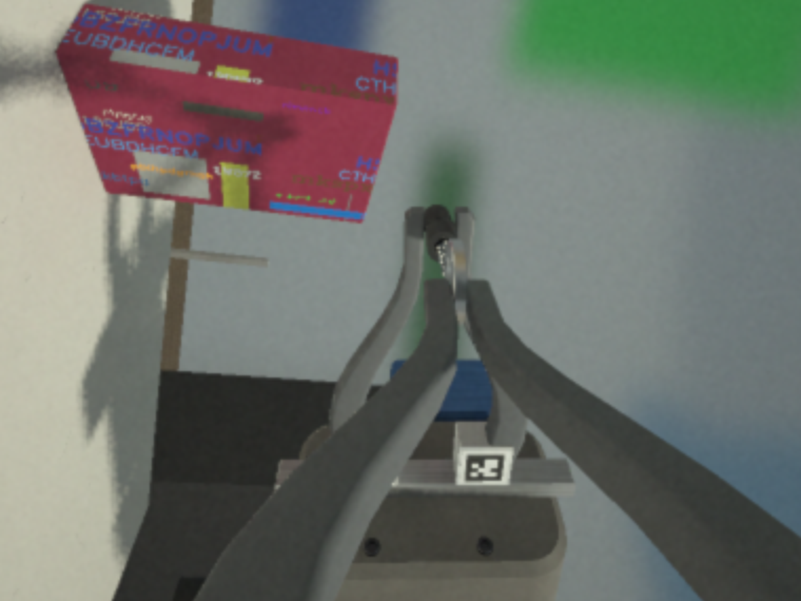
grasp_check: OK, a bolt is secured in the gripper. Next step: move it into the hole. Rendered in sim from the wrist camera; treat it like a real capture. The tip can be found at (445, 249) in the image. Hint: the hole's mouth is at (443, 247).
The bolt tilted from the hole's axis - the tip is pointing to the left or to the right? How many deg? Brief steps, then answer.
Tip at (445, 249)
20 mm back along its center line: (455, 286)
If it were straight, that would be at (454, 286)
The difference has a component of 1.4 px to the right
At about 5.14 px/mm, that's 1.4 / 5.14 = 0.3 mm
Its back end leans asin(0.3 / 20) = 1° that way, so its tip points to the left
=> 1° left
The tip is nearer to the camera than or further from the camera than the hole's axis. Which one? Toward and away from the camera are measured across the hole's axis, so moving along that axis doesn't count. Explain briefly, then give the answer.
Tip at (445, 249), hole at (443, 247)
Gap along the axis ≈ 5.3 mm
Pushed straight in, it lands at (443, 241)
Its miss has a component of 6.5 px nearer to the camera
Scale that way ≈ 3.95 px/mm
Offset = 6.5 / 3.95 = 1.6 mm
=> nearer
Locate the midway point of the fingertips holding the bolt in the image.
(455, 286)
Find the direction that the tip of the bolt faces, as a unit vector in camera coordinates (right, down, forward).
[-0.05, -0.20, 0.98]
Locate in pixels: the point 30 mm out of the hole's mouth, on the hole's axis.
(457, 305)
